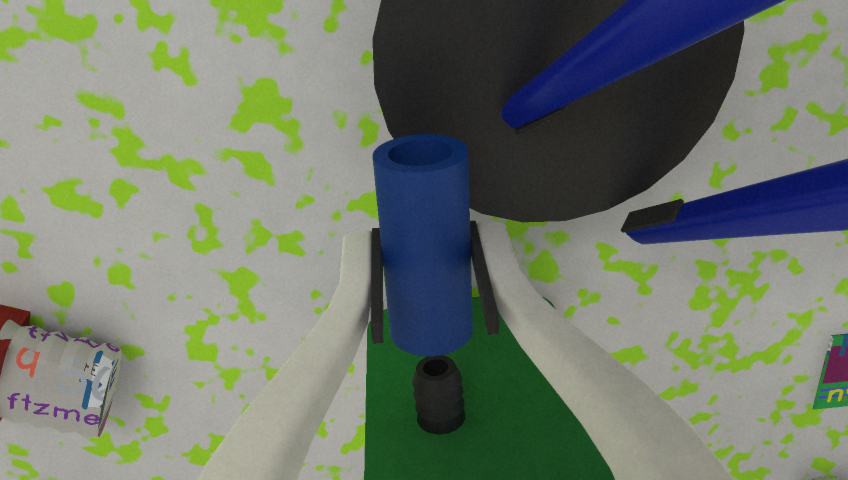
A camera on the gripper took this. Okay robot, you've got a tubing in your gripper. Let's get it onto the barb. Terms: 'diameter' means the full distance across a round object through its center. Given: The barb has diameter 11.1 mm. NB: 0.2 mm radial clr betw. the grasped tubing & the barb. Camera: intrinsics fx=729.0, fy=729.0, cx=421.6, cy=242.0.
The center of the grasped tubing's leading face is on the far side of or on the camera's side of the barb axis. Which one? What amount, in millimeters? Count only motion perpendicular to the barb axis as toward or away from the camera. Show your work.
Leading end at [431, 330], barb at [435, 367]
Gap along the axis ≈ 12.4 mm
Pushed straight on, it lands at [436, 377]
Its miss has a component of 9.6 px towards the camera
Scale that way ≈ 3.07 px/mm
Offset = 9.6 / 3.07 = 3.1 mm
Answer: Camera's side, 3.1 mm
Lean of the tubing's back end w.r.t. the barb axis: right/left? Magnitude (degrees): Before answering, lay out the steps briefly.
Leading end at [431, 330]
30 mm back along its center line: [423, 199]
If it were straight, that would be at [417, 200]
The difference has a component of 6.1 px right
At about 5.44 px/mm, that's 6.1 / 5.44 = 1.1 mm
Its back end leans asin(1.1 / 30) = 2° that way, so its leading end points left
Answer: Right, 2°
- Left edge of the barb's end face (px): [415, 369]
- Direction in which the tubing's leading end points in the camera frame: [0.06, 0.86, 0.50]
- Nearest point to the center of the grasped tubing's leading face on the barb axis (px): [430, 321]
